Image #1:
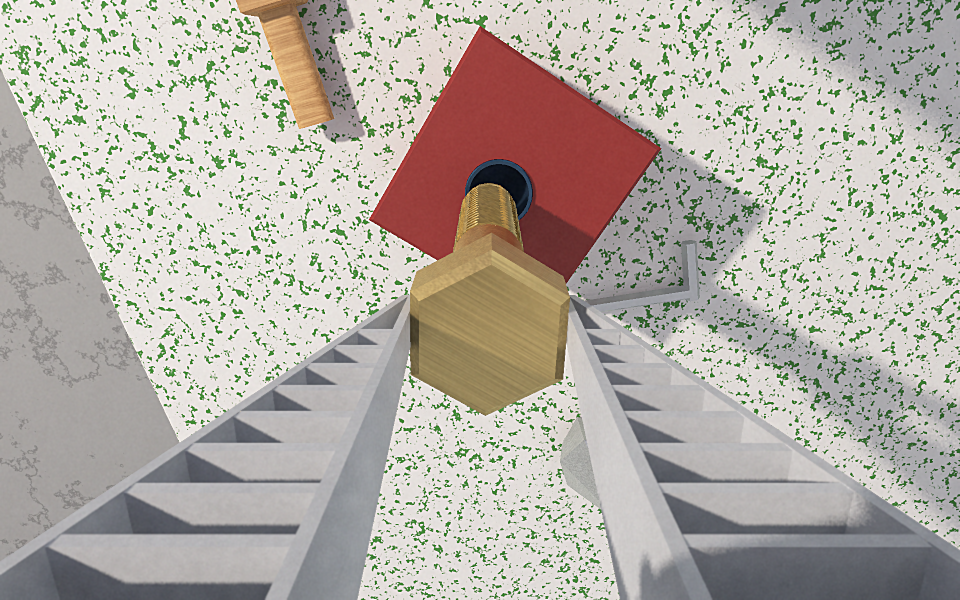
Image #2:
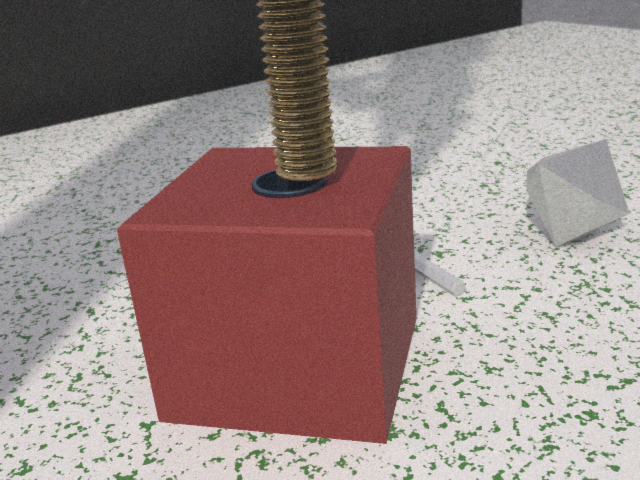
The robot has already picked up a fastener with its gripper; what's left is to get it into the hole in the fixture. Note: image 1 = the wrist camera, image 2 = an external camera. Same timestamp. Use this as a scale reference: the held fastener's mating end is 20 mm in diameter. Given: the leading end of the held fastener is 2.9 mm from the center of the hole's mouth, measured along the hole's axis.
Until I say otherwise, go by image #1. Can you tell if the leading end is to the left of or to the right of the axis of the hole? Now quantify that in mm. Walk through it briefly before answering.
Leading end at (488, 210), hole at (498, 194)
Gap along the axis ≈ 2.9 mm
Pushed straight in, it lands at (488, 208)
Its miss has a component of 10.3 px left
Scale that way ≈ 2.77 px/mm
Offset = 10.3 / 2.77 = 3.7 mm
Answer: 3.7 mm left
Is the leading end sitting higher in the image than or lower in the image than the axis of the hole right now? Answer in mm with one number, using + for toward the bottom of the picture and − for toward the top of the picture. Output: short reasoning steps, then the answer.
Leading end at (488, 210), hole at (498, 194)
Gap along the axis ≈ 2.9 mm
Pushed straight in, it lands at (488, 208)
Its miss has a component of 14.1 px toward the bottom of the picture
Scale that way ≈ 2.74 px/mm
Offset = 14.1 / 2.74 = 5.1 mm
Answer: 5.1
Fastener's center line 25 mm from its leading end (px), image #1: (488, 227)
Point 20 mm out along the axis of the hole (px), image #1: (499, 206)
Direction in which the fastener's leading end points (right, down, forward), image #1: [0.00, -0.35, 0.94]
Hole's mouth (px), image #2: (289, 179)
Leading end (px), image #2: (306, 171)
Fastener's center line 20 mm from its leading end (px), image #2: (300, 110)
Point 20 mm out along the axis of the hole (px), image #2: (282, 119)
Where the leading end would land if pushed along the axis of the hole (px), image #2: (307, 179)
